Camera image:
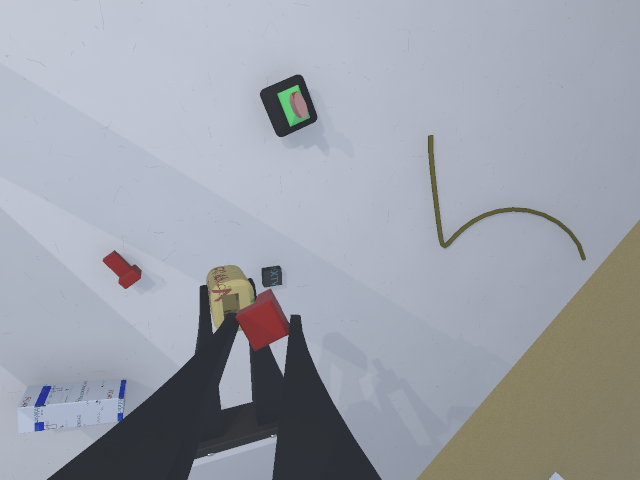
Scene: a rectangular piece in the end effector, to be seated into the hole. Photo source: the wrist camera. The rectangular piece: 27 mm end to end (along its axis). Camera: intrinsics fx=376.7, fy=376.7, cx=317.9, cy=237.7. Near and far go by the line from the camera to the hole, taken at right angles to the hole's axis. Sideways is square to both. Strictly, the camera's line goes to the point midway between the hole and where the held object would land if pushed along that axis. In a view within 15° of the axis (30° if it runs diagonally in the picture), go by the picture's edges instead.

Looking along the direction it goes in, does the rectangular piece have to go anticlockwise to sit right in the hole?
No

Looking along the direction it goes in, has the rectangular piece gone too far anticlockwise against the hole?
Yes

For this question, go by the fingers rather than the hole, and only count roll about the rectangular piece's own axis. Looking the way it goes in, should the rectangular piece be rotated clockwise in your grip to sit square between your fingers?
Yes

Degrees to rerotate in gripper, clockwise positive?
+29°

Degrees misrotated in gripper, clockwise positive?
-29°

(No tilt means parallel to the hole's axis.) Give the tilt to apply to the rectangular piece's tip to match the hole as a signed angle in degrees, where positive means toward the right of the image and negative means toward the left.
-17°

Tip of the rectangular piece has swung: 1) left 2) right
2

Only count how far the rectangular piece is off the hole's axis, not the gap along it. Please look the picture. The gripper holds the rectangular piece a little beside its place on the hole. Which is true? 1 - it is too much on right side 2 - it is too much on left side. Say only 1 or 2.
1
